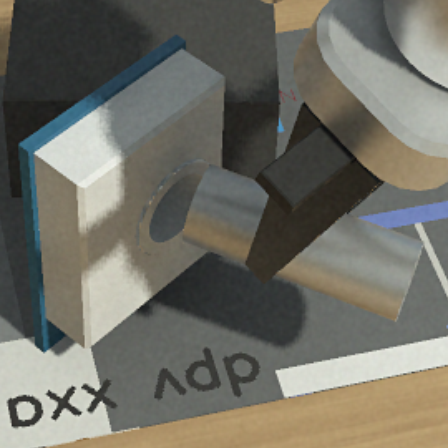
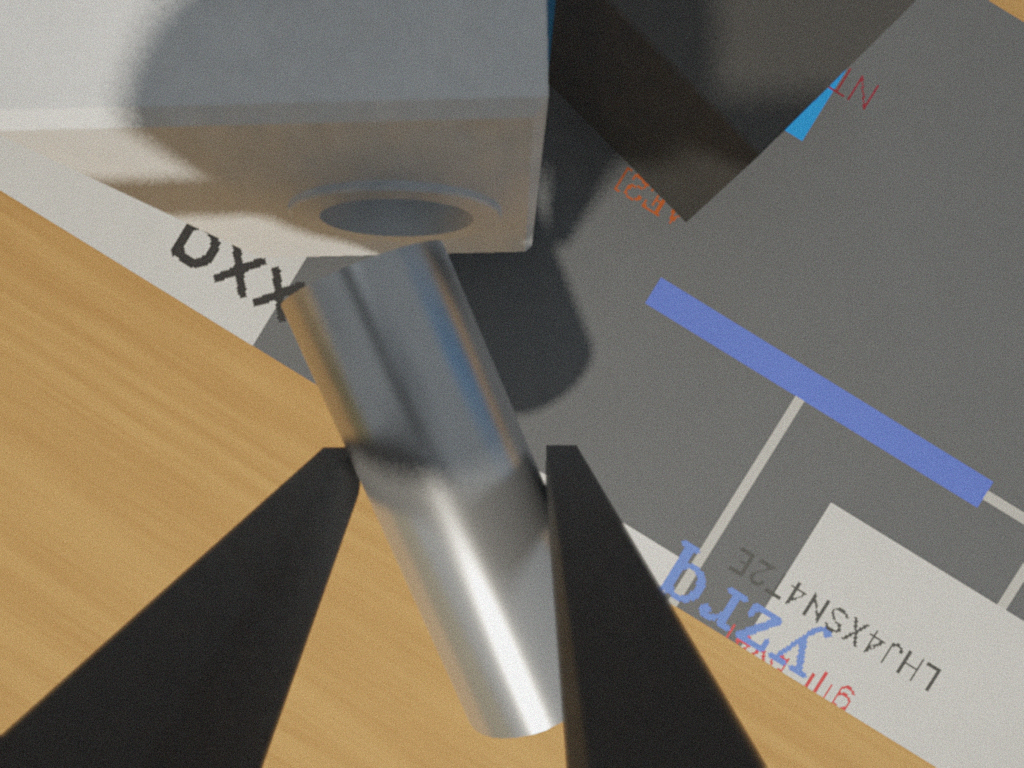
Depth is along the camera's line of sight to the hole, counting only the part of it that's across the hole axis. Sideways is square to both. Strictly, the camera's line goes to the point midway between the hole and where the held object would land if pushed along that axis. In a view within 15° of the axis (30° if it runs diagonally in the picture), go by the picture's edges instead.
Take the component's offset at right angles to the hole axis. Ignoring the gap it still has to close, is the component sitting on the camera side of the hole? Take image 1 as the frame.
Yes
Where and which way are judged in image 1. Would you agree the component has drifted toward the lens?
Yes
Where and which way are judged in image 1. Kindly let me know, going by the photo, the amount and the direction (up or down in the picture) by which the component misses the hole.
Up, 6.1 mm
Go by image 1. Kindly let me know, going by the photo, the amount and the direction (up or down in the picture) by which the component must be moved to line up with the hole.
Down, 6.1 mm
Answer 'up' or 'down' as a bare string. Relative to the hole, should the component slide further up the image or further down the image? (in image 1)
down
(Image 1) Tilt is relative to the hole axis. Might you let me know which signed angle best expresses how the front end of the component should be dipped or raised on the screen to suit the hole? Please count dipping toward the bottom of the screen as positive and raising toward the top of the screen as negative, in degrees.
-14.8°
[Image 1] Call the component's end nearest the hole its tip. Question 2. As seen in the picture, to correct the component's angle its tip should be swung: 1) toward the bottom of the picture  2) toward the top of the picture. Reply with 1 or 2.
2
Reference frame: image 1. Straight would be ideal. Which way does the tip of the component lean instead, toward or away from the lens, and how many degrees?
Toward the lens, 16.6°
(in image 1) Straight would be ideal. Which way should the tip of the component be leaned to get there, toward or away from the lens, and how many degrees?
Away from the lens, 16.6°
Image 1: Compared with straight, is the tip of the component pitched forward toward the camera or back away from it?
The tip is pitched forward toward the camera.
